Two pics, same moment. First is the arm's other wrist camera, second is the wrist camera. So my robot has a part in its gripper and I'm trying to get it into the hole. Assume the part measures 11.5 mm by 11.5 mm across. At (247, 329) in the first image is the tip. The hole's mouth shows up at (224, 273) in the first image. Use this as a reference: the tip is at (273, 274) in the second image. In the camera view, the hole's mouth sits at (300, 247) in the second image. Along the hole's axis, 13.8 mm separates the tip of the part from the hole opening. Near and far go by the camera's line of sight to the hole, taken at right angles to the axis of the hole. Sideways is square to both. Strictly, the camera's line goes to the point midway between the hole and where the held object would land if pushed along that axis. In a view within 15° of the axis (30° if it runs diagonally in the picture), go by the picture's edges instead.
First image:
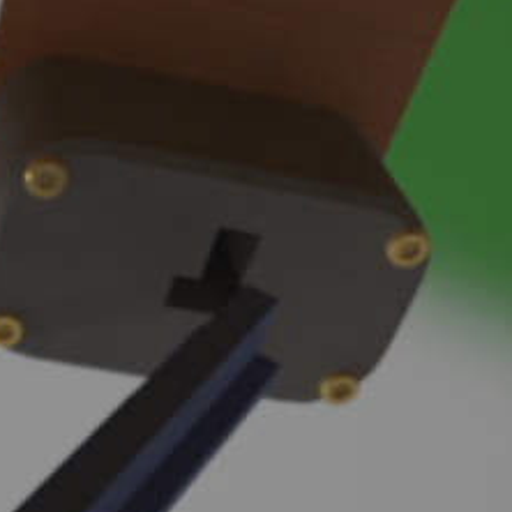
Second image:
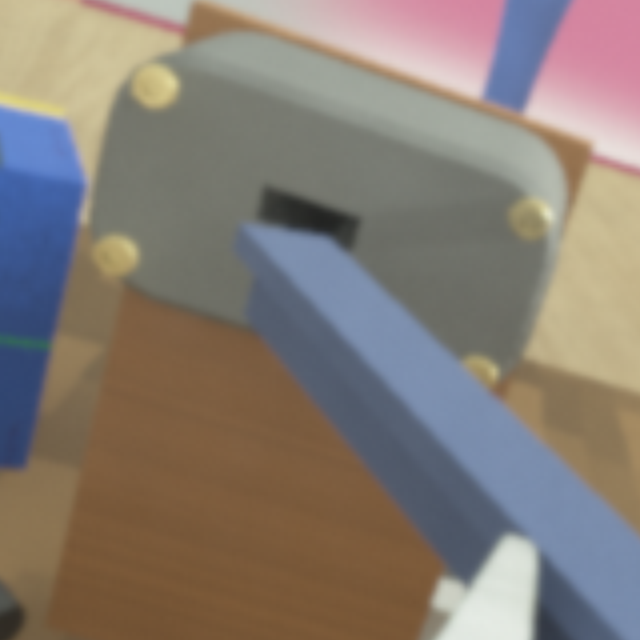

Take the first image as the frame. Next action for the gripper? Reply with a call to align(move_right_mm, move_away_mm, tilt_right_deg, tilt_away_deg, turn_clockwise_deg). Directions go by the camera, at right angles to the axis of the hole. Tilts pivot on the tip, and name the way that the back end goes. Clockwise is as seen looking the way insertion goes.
align(-0.1, -0.2, 27, 20, 0)
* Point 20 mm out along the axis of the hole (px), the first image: (255, 355)
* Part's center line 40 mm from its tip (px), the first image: (108, 479)
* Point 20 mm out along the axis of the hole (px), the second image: (262, 289)
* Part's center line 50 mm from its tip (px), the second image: (453, 474)
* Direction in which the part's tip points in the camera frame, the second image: [-0.54, -0.45, 0.71]
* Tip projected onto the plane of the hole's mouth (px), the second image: (298, 246)
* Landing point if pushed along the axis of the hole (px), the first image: (226, 274)
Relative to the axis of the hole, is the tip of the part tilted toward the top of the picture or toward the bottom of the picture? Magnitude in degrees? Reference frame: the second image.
Up, 9°
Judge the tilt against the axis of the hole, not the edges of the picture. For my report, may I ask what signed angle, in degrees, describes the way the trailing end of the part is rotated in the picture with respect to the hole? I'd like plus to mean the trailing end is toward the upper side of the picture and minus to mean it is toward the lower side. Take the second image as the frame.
-9°
